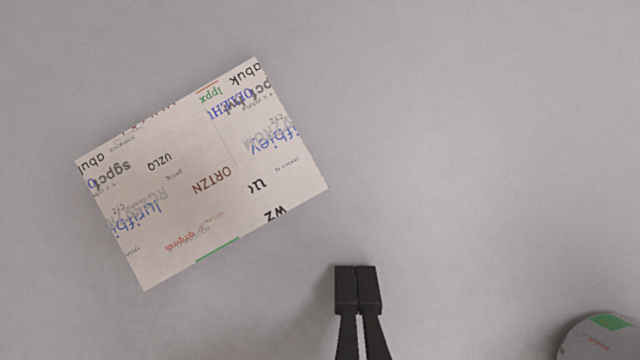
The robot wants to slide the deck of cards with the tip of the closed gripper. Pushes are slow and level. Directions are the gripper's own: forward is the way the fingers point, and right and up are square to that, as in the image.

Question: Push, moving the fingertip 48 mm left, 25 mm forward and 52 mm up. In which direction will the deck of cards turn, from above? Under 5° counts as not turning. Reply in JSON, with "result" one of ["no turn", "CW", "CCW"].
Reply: {"result": "CCW"}

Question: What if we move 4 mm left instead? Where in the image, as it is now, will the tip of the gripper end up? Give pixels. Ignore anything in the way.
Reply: (345, 270)

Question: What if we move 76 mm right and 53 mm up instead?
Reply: (542, 171)
